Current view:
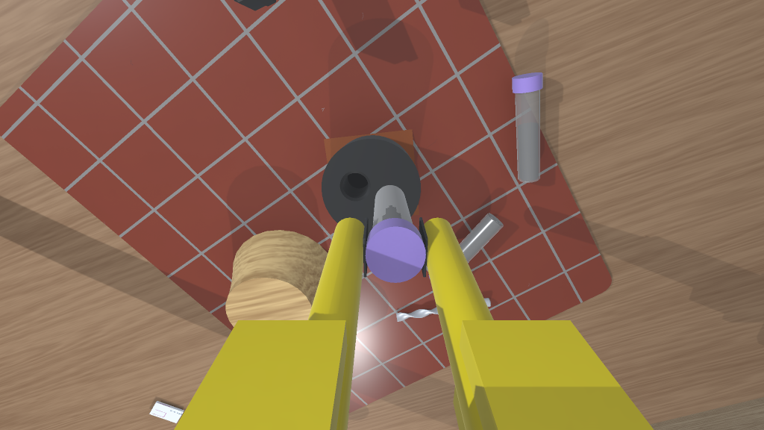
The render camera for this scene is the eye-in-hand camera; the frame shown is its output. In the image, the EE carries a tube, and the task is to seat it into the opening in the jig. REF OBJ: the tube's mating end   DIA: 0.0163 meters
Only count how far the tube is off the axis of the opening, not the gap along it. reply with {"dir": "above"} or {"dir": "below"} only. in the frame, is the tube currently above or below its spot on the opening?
{"dir": "above"}
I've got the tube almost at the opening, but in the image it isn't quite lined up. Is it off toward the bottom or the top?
top
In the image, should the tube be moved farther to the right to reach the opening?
No
